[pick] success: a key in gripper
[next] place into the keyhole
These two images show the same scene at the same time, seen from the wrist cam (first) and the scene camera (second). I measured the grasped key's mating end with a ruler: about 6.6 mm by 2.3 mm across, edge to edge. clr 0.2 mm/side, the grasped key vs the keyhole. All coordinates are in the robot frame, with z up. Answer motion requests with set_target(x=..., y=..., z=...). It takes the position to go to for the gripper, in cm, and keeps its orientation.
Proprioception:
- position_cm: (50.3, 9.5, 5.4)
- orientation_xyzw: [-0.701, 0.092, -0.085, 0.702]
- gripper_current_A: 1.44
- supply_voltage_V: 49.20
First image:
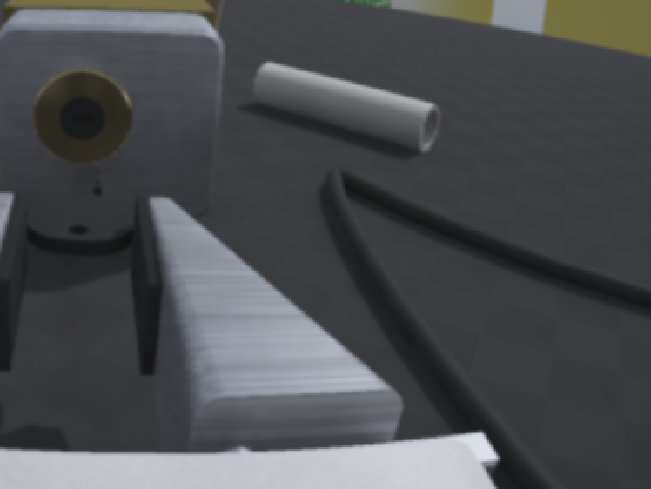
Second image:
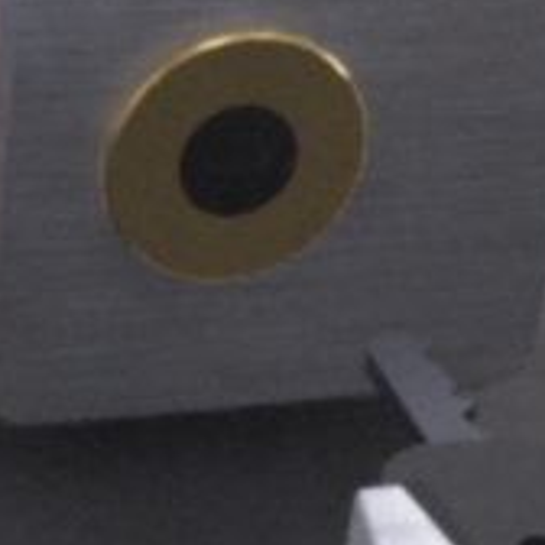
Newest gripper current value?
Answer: 1.44 A
